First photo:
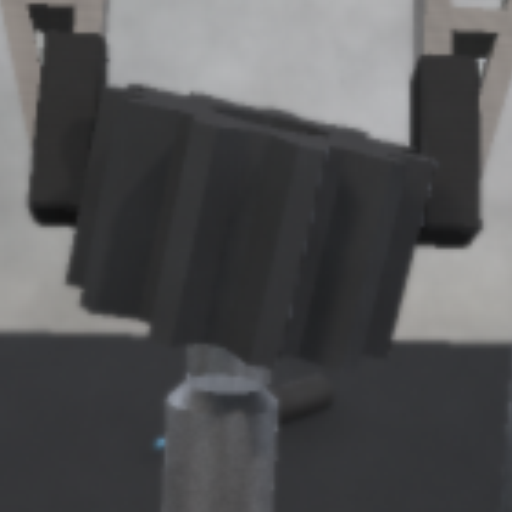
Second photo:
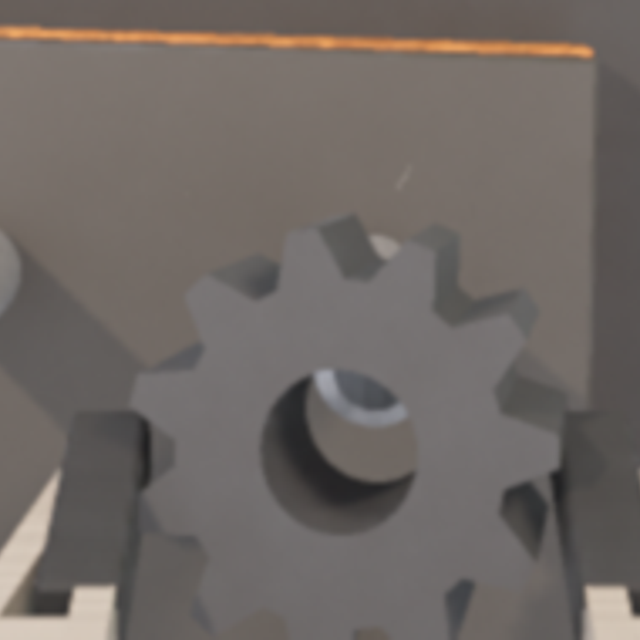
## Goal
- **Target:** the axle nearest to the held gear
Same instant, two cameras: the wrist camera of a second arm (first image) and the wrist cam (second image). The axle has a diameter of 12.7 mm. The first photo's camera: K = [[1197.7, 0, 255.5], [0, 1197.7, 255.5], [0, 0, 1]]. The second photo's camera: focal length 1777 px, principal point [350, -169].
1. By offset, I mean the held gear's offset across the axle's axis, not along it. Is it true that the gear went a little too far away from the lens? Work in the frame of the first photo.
Yes
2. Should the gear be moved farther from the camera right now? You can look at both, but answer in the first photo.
No
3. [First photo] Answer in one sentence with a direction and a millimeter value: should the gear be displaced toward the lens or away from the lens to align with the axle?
It should be displaced 2.1 mm toward the lens.
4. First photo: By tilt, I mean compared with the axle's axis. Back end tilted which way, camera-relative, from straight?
Toward the camera.
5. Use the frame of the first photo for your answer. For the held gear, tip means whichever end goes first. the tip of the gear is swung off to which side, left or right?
left
